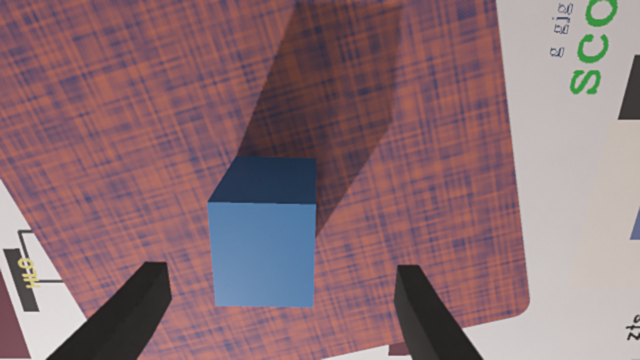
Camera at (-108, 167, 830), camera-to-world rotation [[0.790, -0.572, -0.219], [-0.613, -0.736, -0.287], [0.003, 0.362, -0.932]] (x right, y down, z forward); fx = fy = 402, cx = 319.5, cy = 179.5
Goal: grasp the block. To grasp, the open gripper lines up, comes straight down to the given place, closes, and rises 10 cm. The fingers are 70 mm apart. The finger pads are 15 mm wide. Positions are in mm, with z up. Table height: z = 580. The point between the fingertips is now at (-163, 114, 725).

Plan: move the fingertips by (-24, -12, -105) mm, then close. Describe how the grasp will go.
It's held firmly, and lifts cleanly.
